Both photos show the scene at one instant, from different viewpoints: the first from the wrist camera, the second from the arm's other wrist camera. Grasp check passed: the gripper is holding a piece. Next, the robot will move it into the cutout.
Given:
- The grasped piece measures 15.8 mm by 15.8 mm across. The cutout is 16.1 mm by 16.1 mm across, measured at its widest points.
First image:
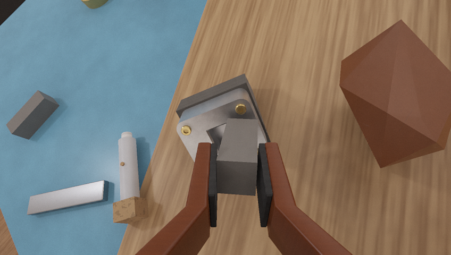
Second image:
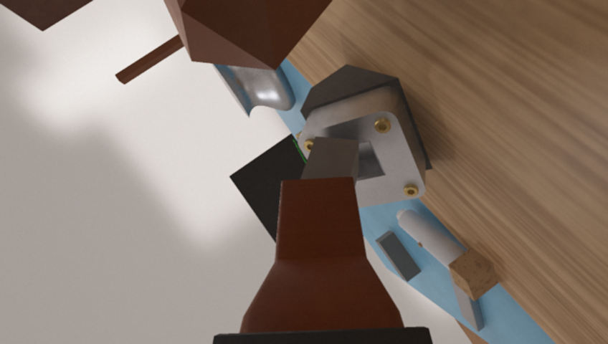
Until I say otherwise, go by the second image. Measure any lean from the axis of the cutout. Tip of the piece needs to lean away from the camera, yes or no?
Yes
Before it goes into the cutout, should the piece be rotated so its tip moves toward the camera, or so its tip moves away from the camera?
It should be rotated so its tip moves away from the camera.
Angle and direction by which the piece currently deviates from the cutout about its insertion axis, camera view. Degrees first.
23° clockwise
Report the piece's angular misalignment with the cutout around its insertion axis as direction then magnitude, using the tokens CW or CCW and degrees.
CW 23
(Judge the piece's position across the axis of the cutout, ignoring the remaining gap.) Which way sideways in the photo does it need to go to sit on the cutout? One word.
right
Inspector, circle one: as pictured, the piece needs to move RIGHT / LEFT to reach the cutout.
Right
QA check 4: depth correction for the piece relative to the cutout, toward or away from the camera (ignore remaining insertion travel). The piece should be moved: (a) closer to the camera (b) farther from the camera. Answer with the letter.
b
